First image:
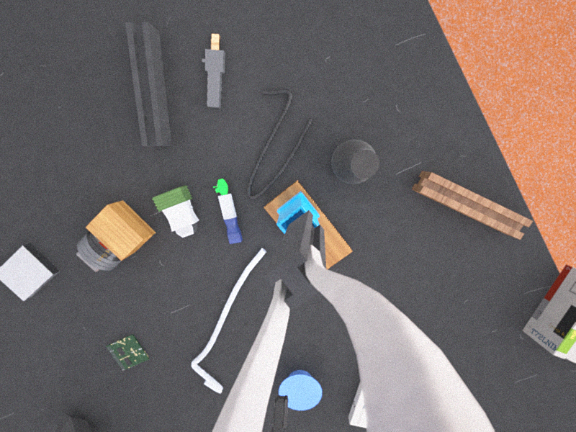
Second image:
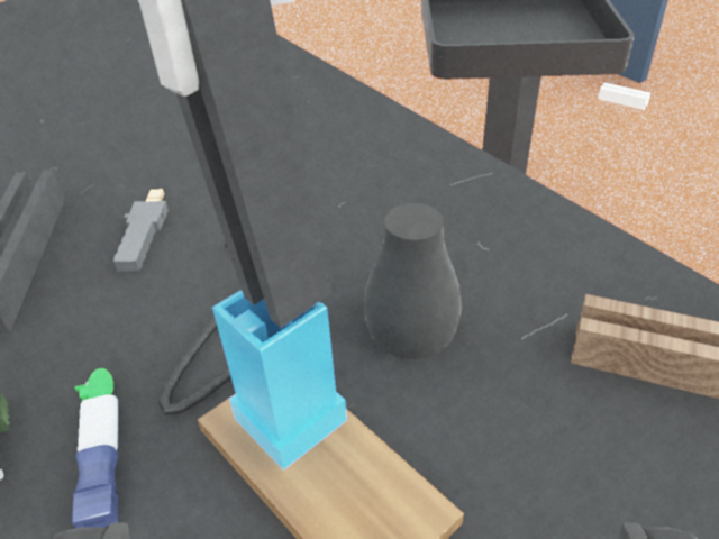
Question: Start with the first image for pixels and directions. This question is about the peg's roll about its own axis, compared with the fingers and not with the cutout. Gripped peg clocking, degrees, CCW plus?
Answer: -11°
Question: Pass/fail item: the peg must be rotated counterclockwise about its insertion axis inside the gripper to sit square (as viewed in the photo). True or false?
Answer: True
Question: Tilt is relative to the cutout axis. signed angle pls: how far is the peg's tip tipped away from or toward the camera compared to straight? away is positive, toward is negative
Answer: +2°
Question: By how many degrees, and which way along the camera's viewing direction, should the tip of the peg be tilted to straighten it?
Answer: 2° toward the camera
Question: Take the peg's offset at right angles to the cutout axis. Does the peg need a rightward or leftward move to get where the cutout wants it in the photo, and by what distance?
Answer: Leftward, 5.7 mm
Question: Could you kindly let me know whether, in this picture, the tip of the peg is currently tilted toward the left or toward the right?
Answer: The tip is tilted toward the right.
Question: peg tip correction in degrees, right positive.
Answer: -5
